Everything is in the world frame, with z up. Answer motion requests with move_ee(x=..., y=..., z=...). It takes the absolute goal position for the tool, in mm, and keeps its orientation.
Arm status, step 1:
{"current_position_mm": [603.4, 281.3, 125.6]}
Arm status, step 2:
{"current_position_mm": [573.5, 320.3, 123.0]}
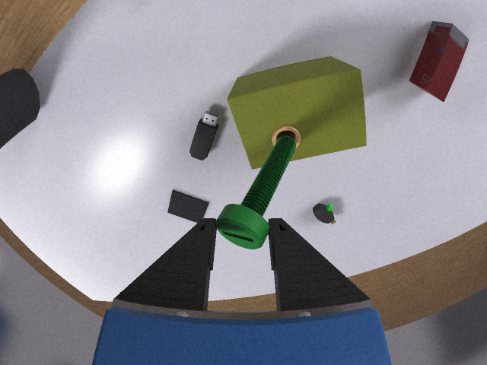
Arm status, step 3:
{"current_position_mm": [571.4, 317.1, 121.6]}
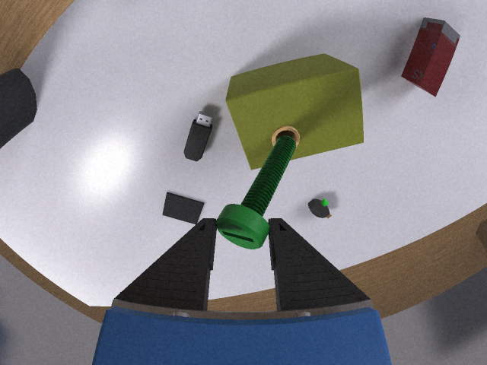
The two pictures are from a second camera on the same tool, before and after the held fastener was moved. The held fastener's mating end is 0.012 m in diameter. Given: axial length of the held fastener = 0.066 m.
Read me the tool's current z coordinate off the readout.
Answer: 121.6 mm
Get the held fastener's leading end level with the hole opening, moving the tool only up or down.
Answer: move_ee(x=571.4, y=317.1, z=117.6)
